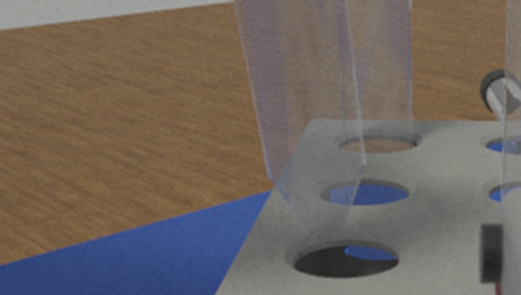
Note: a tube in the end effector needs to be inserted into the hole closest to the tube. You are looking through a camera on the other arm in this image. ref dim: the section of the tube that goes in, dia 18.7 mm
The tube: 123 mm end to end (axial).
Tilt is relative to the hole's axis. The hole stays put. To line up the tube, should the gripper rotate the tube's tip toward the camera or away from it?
Rotate the tip 13° toward the camera.
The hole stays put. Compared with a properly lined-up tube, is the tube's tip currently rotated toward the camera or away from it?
The tip is rotated 13° away from the camera.
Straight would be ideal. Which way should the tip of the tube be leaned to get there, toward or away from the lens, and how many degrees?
Toward the lens, 13°
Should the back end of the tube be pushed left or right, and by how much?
Right, 5°
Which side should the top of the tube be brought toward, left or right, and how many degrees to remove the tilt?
Right, 5°
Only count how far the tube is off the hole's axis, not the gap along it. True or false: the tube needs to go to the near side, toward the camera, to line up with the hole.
True
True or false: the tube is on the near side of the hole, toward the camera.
False
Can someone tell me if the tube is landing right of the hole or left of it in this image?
It's landing left of it.
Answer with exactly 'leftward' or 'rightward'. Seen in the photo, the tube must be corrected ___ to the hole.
rightward
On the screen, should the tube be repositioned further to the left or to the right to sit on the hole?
It should be repositioned further to the right.
